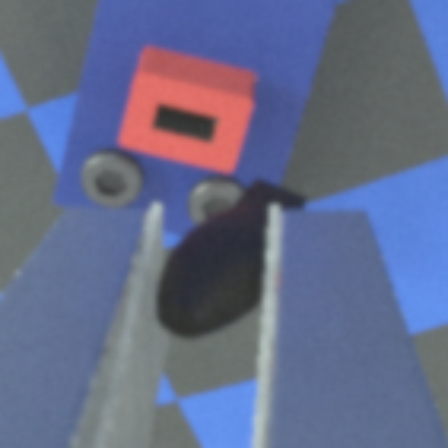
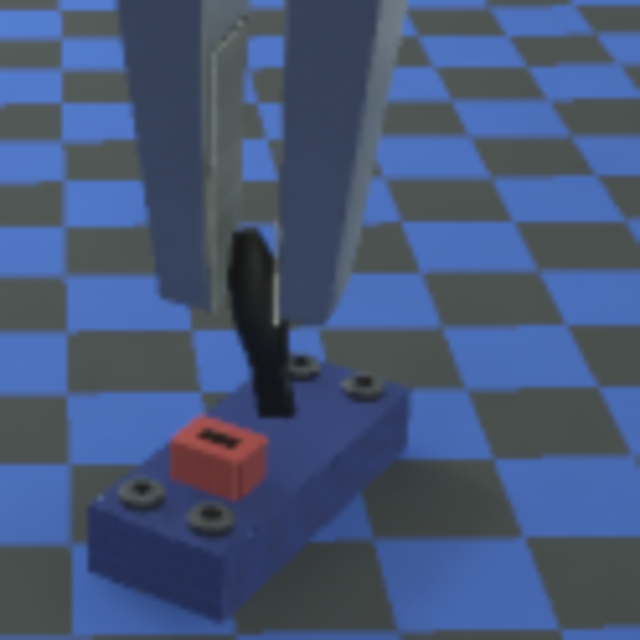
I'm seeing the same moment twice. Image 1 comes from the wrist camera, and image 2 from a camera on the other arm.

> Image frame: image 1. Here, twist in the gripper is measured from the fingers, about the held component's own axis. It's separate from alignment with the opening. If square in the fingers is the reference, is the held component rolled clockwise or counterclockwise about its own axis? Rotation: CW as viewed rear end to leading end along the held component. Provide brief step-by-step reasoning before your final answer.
Across its leading end, its midline runs from (253, 186) to (305, 206)
Square in the fingers, that would run from (252, 193) to (306, 198)
So it's rolled about 18° clockwise
So: clockwise
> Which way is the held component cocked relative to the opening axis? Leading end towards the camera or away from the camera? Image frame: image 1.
away
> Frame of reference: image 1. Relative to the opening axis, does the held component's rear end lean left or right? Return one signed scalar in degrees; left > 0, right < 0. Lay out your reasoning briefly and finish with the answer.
Leading end at (279, 196)
20 mm back along its center line: (208, 287)
If it were straight, that would be at (272, 323)
The difference has a component of 68.8 px left
At about 13.23 px/mm, that's 68.8 / 13.23 = 5.2 mm
Its rear end leans asin(5.2 / 20) = 15° that way, so its leading end points right
So: 15
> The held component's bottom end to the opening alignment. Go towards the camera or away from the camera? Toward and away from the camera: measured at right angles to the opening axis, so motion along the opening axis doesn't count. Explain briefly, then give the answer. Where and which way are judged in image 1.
Image 1: leading end at (279, 196), opening at (185, 123)
Image 2: leading end at (277, 416), opening at (219, 438)
Let g be the gap along the axis, d the offset away from image 1's camera, and s the offset to the right in image 1
s ≈ 9.5 mm
In image 1 it looks 4.9 mm out along the axis: 0.45 g + 0.89 d - 0.08 s = 4.9
In image 2 it looks 3.3 mm out along the axis: 0.86 g - 0.48 d - 0.2 s = 3.3
Solving: g = 7.5 mm, d = 2.6 mm
So: towards
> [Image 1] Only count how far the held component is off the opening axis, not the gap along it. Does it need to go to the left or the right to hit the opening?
left
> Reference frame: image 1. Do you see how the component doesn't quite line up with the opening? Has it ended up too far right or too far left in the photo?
It's ended up too far right.
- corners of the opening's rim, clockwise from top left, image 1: (158, 103), (218, 118), (211, 142), (152, 127)
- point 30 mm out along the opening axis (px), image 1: (146, 299)
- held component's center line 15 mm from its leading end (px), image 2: (259, 311)
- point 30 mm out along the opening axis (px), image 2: (226, 245)
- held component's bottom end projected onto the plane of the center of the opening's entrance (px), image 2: (275, 463)
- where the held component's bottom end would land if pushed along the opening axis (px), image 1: (281, 157)
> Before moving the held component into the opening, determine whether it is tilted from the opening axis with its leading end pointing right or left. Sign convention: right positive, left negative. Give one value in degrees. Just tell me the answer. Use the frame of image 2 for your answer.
12
